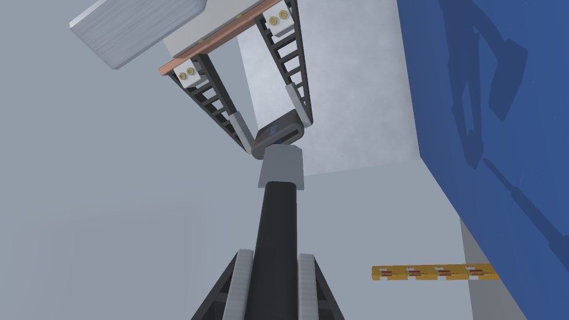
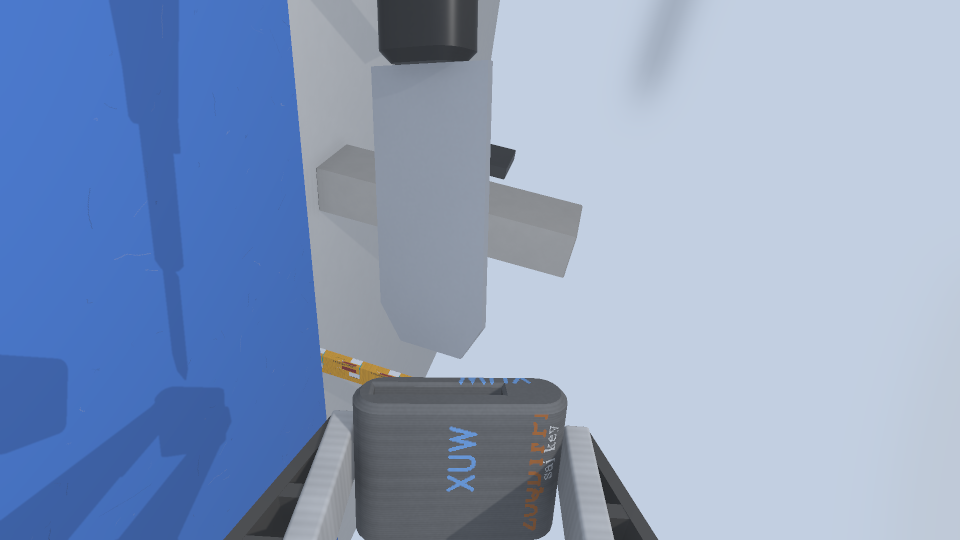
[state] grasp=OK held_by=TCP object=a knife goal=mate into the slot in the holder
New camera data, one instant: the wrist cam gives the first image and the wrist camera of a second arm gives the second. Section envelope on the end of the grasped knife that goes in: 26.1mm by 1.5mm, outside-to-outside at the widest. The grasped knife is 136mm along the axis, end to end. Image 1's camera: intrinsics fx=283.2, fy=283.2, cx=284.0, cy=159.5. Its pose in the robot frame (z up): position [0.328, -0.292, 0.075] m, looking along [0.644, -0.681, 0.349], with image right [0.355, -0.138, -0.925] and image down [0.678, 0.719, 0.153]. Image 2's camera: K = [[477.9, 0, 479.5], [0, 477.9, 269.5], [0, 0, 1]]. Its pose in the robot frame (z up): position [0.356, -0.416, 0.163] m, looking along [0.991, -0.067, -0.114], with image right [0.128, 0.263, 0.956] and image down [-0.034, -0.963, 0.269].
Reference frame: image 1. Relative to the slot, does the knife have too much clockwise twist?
Yes.
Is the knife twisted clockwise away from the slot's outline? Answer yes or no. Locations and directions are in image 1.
Yes
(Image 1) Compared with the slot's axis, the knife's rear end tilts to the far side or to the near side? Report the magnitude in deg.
Near side, 1 deg
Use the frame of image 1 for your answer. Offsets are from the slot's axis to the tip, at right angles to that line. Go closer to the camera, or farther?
Farther.
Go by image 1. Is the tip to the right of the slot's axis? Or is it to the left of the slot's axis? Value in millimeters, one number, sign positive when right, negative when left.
2
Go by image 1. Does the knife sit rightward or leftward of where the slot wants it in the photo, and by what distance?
Rightward, 2 mm
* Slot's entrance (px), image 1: (282, 140)
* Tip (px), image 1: (284, 144)
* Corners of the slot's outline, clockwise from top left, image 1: (266, 147), (297, 129), (299, 133), (269, 151)
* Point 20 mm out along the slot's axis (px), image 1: (280, 152)
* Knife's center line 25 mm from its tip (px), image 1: (283, 161)
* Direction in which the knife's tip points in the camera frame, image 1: [0.03, -0.48, 0.88]
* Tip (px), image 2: (430, 348)
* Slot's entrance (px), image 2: (438, 388)
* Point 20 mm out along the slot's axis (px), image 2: (441, 303)
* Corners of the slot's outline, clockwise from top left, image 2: (374, 383), (501, 384), (503, 393), (372, 392)
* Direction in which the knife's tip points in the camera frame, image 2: [-0.02, 0.96, 0.29]
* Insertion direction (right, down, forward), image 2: [-0.06, 0.95, 0.30]
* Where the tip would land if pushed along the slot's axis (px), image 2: (429, 388)
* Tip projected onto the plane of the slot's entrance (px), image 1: (285, 139)
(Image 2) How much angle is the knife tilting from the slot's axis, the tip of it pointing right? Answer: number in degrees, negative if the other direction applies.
2
